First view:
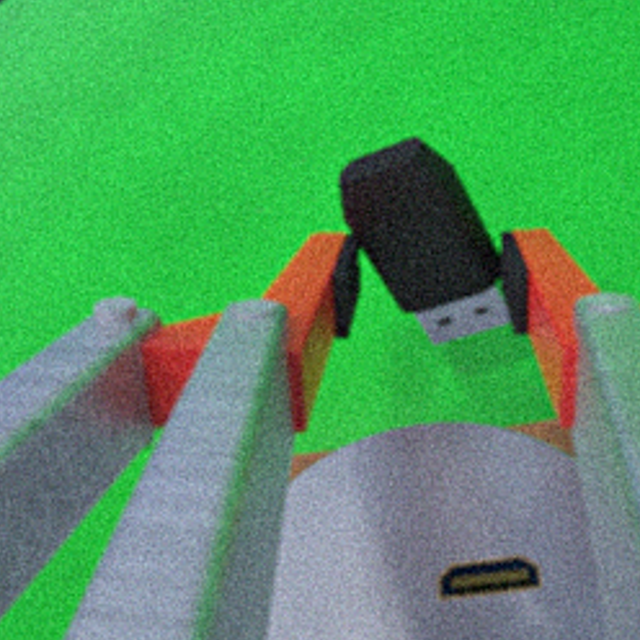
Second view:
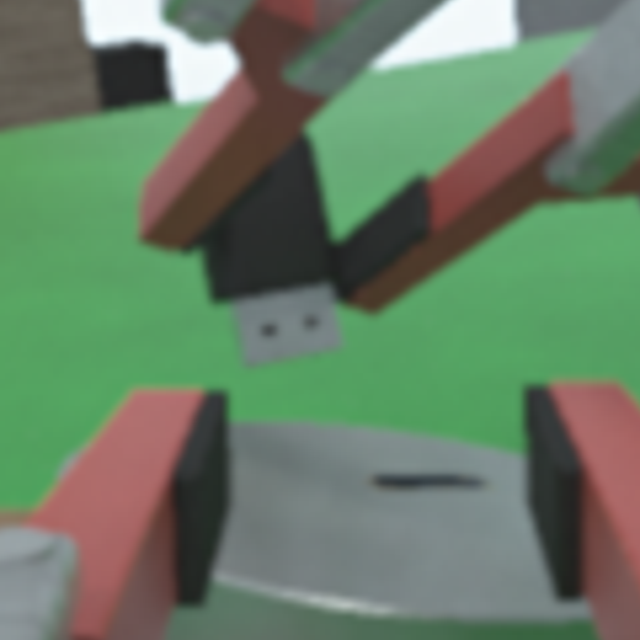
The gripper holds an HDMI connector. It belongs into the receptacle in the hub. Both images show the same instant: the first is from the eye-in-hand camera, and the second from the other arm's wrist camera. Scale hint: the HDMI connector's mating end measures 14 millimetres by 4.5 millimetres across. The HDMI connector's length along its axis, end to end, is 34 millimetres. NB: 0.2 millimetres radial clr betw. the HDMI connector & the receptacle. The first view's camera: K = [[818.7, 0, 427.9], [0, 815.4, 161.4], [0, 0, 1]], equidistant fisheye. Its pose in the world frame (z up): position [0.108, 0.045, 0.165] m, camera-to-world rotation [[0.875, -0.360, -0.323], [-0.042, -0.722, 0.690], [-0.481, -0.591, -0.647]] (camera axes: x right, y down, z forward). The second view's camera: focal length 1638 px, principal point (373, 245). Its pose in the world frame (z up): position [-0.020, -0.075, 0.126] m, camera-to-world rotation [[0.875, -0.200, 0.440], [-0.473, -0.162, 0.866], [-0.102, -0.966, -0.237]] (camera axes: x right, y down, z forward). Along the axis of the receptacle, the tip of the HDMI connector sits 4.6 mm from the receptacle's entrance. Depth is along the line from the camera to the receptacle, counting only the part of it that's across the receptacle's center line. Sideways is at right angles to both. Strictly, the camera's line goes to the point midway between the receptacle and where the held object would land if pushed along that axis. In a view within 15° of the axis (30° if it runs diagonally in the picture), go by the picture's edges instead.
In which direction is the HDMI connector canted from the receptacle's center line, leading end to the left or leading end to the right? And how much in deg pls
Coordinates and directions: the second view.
right, 18.9 deg
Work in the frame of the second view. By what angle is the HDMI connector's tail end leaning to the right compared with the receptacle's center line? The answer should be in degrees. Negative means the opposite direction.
-18.9
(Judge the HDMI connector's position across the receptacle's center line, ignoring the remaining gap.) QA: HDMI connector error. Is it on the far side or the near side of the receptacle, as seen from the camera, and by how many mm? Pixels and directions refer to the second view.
Far side, 36 mm
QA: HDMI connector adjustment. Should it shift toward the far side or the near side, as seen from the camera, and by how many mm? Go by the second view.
Near side, 36 mm
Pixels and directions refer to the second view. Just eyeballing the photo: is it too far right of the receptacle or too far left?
It's too far left.
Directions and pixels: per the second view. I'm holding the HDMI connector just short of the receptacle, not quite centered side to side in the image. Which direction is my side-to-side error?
Leftward.
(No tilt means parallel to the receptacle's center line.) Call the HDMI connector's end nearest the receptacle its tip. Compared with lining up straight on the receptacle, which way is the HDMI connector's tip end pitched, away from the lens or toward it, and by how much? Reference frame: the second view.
Toward the lens, 10.1°
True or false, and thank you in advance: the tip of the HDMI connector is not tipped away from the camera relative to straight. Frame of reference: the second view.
True
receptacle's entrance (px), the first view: (488, 577)
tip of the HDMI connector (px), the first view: (474, 325)
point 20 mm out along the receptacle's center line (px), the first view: (459, 540)
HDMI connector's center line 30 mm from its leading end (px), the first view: (390, 180)
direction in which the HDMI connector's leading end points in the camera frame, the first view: [0.43, 0.80, 0.42]
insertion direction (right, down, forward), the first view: [0.24, 0.66, 0.71]
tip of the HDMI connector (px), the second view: (290, 359)
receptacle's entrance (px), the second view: (427, 481)
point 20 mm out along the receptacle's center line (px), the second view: (451, 305)
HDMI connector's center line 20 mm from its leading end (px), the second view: (260, 212)
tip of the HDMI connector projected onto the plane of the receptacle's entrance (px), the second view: (285, 393)
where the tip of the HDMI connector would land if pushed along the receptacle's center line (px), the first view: (480, 339)
